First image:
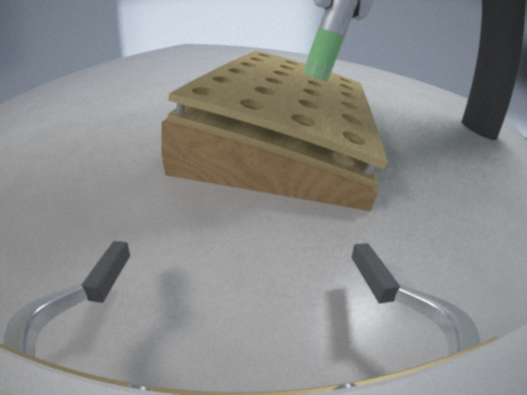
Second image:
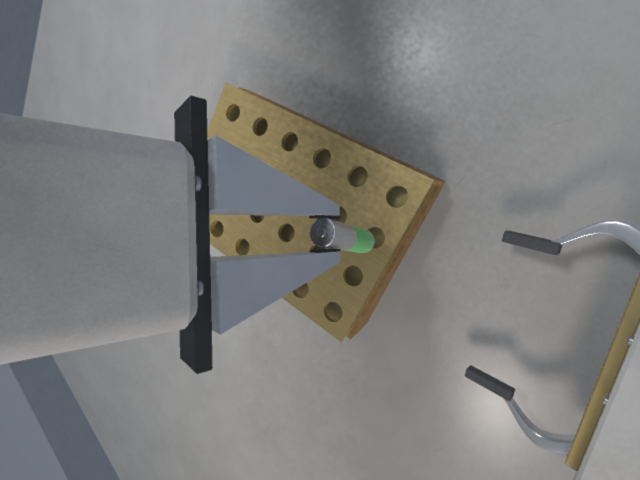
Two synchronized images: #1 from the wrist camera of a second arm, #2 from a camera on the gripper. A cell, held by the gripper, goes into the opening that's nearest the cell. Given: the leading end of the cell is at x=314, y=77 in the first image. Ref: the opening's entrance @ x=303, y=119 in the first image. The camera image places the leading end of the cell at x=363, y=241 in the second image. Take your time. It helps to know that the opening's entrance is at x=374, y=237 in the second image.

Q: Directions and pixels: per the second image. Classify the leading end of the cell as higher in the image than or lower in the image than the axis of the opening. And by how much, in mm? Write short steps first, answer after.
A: Tip at x=363, y=241, opening at x=374, y=237
Gap along the axis ≈ 26.6 mm
Pushed straight in, it lands at x=375, y=240
Its miss has a component of 2.8 px down in the image
Scale that way ≈ 1.47 px/mm
Offset = 2.8 / 1.47 = 1.9 mm
Answer: Lower, 1.9 mm
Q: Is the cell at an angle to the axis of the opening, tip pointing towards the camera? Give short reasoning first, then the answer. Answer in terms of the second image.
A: If it were straight, the cell would be seen about 17° from end-on
It's seen about 23° from end-on
Its tail end leans 23 - 17 = 6° away from the camera, so its tip points towards the camera
Answer: Yes
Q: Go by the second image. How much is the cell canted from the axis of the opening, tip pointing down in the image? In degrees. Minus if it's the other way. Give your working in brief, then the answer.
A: Tip at x=363, y=241
50 mm back along its center line: x=321, y=232
If it were straight, that would be at x=331, y=244
The difference has a component of 12.9 px up in the image
At about 2.14 px/mm, that's 12.9 / 2.14 = 6.0 mm
Its tail end leans asin(6.0 / 50) = 7° that way, so its tip points down in the image
Answer: 7
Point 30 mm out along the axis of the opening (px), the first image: x=319, y=71
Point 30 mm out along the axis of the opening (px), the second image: x=360, y=238
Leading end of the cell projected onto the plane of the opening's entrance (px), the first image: x=301, y=120
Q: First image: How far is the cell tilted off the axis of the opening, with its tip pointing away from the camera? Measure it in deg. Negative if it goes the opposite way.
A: -8
